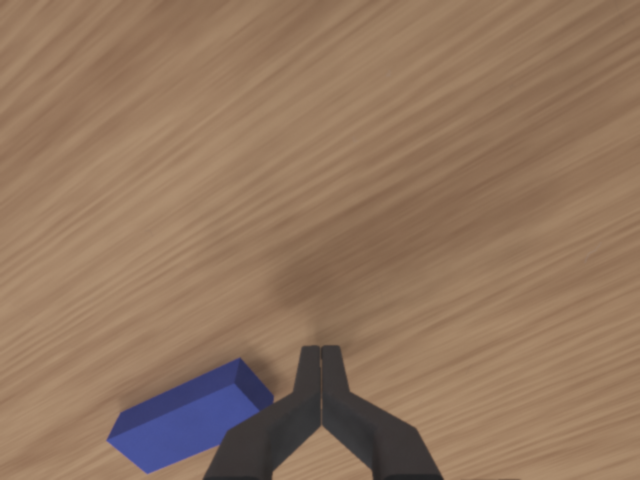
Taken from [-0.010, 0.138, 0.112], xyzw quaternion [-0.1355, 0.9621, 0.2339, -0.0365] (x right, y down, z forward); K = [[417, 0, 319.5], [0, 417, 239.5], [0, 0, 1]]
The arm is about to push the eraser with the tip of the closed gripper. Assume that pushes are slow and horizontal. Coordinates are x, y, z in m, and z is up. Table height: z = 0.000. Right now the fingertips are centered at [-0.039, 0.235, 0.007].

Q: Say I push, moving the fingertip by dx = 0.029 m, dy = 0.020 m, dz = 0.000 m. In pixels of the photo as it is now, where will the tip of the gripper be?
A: [223, 388]

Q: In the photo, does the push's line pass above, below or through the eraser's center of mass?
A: Above it

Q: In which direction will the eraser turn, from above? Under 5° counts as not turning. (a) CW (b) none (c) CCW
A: c
